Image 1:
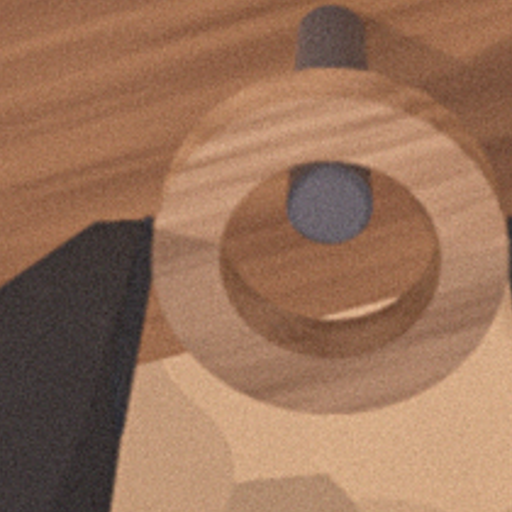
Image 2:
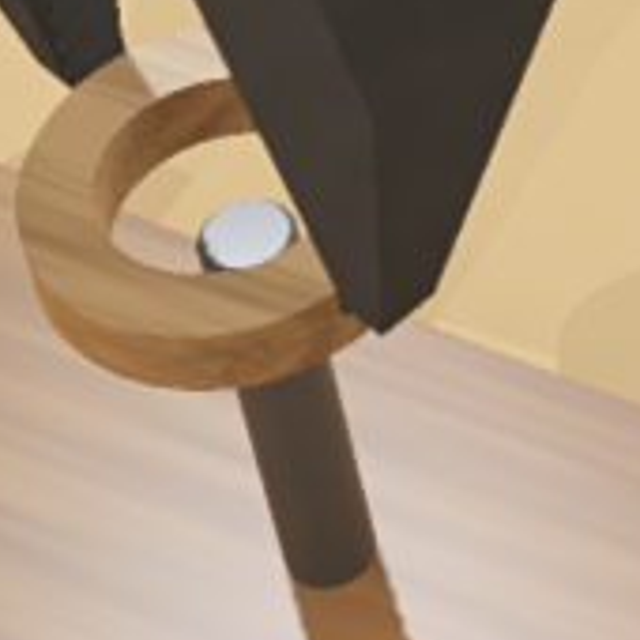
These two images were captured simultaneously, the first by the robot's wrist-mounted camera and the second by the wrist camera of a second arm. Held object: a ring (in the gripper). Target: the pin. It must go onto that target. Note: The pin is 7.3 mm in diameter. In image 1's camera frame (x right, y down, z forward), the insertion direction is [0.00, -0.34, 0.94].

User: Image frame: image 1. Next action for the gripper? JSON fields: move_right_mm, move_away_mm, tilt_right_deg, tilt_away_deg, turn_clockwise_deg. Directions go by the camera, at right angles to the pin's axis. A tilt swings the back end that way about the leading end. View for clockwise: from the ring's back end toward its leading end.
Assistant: {"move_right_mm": -0.1, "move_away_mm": -0.8, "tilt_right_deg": 0, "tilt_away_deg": 0, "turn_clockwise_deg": 0}
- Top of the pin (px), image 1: (329, 209)
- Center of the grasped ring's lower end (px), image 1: (330, 225)
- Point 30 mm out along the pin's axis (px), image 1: (327, 413)
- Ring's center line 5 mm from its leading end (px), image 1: (330, 254)
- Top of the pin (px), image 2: (246, 233)
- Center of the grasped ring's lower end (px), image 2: (235, 230)
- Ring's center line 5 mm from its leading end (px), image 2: (223, 184)
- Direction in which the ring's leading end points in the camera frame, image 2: [0.05, 0.74, 0.67]
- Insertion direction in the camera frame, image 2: [0.05, 0.73, 0.68]
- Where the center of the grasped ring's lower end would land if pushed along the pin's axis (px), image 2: (238, 241)
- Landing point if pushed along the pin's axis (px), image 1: (331, 218)
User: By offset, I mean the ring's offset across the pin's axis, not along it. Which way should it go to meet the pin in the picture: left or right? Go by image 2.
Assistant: Right
